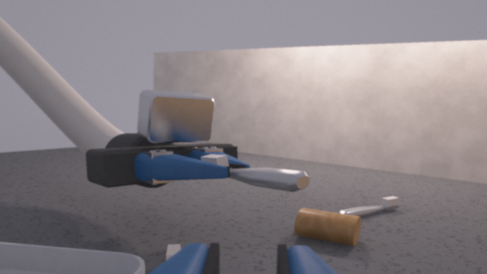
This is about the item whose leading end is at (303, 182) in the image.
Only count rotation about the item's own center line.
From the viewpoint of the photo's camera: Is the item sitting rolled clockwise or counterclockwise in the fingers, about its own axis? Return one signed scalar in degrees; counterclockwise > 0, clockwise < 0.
8
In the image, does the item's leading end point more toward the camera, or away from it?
toward
